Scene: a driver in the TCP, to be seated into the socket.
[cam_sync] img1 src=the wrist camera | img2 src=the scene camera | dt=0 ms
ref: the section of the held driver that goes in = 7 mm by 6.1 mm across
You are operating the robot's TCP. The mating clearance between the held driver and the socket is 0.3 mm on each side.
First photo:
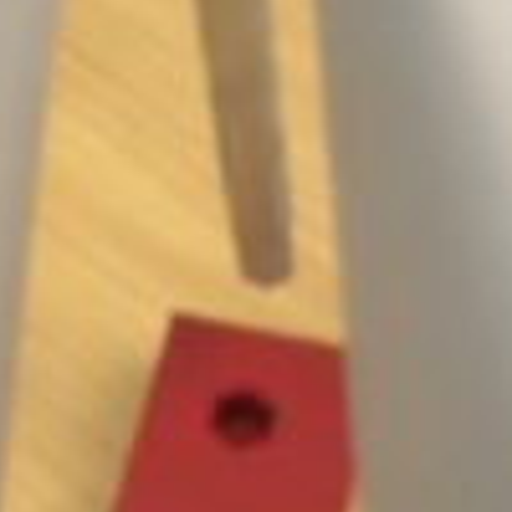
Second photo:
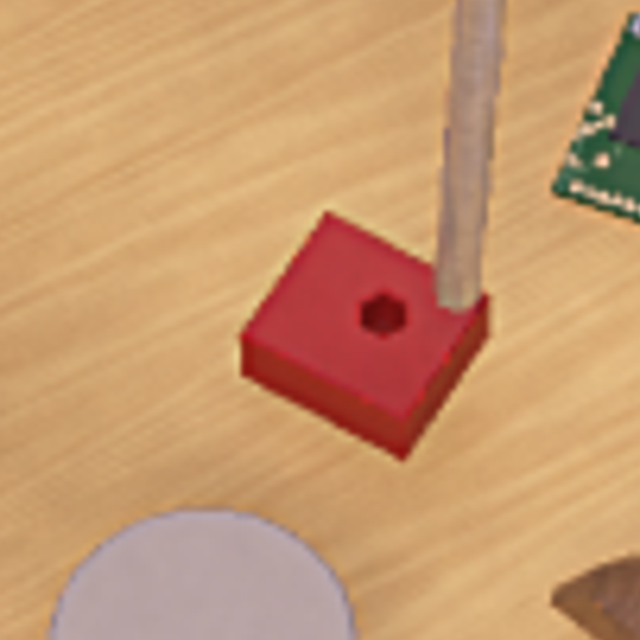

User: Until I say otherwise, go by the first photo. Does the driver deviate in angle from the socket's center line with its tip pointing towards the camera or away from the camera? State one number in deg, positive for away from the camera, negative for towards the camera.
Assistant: 1
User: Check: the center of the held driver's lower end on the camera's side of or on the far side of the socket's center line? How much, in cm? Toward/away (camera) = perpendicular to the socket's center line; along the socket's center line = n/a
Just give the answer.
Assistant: 1.20 cm to the far side
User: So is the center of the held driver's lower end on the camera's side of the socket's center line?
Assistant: no
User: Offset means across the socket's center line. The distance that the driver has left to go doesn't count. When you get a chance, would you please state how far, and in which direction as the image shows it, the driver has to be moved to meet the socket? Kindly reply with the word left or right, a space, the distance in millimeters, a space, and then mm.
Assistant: left 1.5 mm
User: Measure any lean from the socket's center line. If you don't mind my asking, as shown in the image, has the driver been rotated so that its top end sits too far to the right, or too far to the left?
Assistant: Its top end sits 6° too far to the left.
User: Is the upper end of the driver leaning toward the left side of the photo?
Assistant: Yes
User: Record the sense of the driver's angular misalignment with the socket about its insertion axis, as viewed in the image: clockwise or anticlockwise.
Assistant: anticlockwise
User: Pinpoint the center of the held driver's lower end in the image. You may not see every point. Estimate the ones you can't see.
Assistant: [267, 266]
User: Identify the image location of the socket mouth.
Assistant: [241, 416]
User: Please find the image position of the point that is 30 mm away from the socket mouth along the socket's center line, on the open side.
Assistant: [251, 289]
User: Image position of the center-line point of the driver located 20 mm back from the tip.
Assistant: [254, 169]
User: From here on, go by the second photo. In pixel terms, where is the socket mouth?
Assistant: [383, 312]
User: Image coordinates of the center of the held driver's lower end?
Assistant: [456, 294]
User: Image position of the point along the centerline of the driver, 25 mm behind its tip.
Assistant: [465, 183]
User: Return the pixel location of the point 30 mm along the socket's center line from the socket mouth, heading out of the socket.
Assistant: [385, 200]
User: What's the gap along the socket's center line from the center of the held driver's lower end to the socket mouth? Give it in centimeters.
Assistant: 1.45 cm
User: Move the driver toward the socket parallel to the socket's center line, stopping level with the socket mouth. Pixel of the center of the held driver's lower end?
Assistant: [453, 346]
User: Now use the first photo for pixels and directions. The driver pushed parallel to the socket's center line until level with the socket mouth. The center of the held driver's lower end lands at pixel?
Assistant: [262, 327]
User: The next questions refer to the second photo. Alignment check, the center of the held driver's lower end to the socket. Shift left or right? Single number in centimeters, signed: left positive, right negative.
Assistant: 1.07
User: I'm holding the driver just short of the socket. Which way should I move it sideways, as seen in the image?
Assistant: Left.
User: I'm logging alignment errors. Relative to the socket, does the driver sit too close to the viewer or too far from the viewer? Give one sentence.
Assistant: It sits too close to the viewer.
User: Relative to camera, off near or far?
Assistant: Near
